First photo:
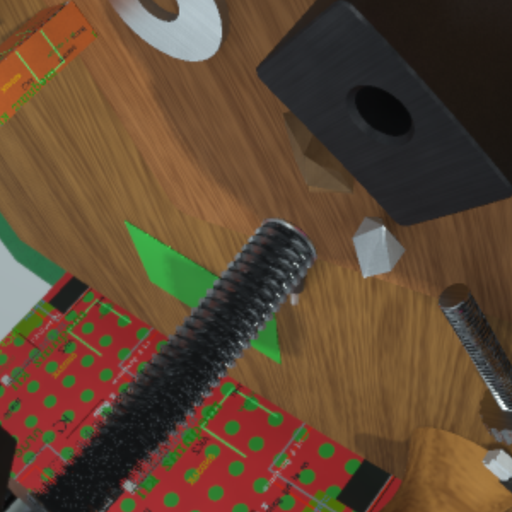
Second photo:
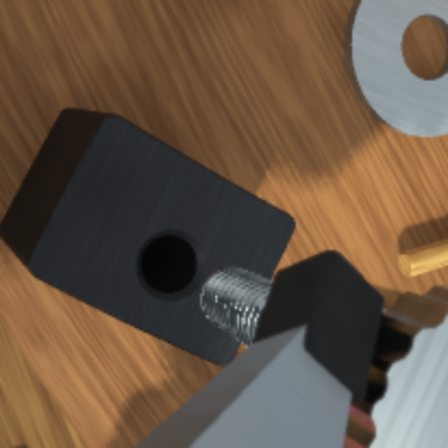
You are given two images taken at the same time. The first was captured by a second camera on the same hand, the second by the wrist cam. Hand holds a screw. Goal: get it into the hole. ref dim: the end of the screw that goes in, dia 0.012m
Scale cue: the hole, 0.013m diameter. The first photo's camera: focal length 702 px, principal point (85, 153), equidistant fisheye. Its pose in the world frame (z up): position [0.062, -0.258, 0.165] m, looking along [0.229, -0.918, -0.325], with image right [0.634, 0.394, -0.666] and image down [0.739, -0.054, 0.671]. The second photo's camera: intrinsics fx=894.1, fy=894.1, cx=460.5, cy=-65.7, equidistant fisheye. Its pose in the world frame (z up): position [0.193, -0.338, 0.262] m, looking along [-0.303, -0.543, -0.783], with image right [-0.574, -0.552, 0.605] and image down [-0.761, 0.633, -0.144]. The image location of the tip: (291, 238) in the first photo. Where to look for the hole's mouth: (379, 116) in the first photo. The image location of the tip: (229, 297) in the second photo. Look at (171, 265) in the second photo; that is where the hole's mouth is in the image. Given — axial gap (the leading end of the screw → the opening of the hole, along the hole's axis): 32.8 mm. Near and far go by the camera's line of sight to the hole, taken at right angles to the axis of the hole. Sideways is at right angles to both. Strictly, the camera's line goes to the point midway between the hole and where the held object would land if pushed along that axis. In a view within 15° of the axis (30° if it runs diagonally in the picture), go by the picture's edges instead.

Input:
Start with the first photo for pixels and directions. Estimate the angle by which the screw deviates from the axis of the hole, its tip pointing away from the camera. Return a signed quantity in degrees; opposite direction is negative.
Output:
0
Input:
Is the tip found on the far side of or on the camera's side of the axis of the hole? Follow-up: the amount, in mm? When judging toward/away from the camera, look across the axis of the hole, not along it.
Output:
far side, 0.2 mm
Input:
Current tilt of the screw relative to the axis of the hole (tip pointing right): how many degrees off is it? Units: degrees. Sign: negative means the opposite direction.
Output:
0
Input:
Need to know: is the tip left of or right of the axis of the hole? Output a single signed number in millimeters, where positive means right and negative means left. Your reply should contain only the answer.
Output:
0.3
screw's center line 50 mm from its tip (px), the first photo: (104, 464)
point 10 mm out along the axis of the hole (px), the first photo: (355, 150)
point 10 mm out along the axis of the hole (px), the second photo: (187, 274)
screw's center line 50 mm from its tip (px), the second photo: (376, 373)
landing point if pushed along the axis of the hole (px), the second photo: (170, 264)
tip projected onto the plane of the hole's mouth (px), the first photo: (380, 117)
